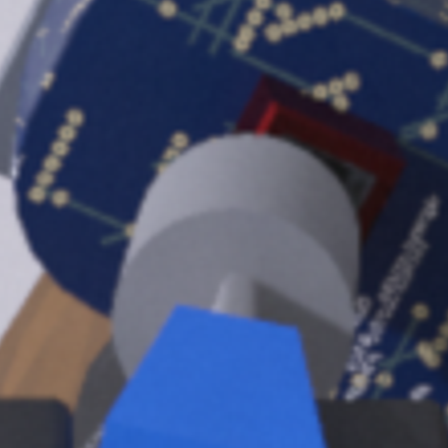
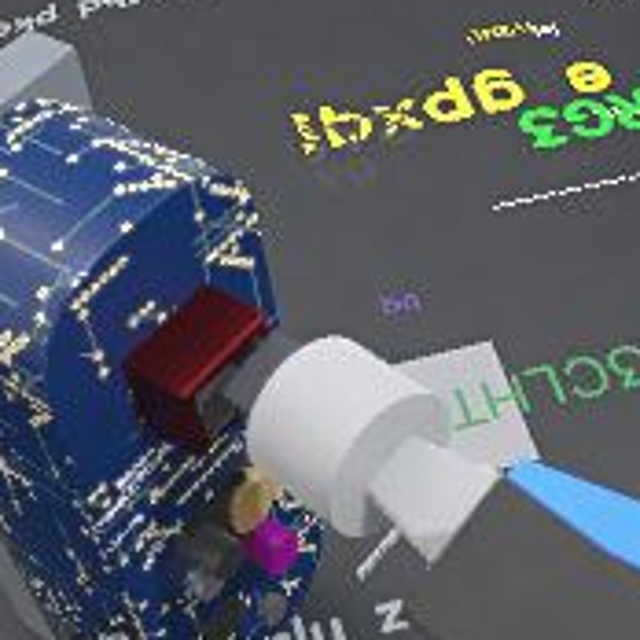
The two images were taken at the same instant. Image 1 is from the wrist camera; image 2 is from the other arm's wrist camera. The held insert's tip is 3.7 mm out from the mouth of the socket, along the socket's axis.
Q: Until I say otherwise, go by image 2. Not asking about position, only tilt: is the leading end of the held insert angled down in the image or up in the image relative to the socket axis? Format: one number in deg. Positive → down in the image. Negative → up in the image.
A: -5

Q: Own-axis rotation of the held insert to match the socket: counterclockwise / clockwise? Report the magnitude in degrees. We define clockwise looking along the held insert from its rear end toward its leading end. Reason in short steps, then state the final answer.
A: Across its leading end, its midline runs from (231,405) to (286,342)
Matched to the socket, that would run from (227,398) to (290,349)
So it's rolled about 16° counterclockwise
=> clockwise, 16 deg

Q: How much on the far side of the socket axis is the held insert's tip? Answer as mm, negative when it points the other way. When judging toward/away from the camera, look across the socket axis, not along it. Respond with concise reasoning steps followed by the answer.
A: Image 2: leading end at (259,373), socket at (233,388)
Image 1: leading end at (255,199), socket at (299,213)
Let g be the gap along the axis, d the offset away from image 2's camera, and s the offset downward in image 2
s ≈ -2.4 mm
In image 2 it looks 1.5 mm out along the axis: 0.85 g + 0.52 d + 0.01 s = 1.5
In image 1 it looks -2.5 mm across the axis (right is positive): 0.97 d - 0.26 s = -2.5
Solving: g = 3.8 mm, d = -3.2 mm
=> -3.2

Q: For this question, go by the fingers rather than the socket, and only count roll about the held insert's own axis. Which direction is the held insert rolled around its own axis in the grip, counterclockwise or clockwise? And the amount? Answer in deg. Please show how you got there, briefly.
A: Across its leading end, its midline runs from (231,405) to (286,342)
Square in the fingers, that would run from (235,408) to (283,339)
So it's rolled about 10° clockwise
=> clockwise, 10 deg

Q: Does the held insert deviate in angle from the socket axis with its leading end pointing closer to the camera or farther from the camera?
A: farther

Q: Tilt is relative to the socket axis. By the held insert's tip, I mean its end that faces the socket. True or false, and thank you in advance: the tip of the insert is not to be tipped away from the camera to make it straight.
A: True

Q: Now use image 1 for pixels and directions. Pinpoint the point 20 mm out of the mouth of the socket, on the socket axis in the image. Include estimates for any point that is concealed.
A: (334,324)

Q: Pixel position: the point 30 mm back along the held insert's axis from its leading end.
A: (214,428)

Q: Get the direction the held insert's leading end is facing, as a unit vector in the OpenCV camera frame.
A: [0.09, -0.28, 0.96]

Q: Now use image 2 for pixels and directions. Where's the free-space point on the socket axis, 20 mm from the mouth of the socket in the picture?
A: (395,480)

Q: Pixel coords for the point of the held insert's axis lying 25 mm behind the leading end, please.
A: (445,504)

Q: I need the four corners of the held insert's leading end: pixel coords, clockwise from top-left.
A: (274,327), (298,358), (244,419), (218,390)

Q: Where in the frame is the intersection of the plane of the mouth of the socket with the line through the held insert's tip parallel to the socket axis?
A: (230,357)

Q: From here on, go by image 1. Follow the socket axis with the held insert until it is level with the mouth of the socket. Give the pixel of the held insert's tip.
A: (250,182)

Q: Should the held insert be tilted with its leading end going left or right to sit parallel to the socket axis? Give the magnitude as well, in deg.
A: left, 10 deg
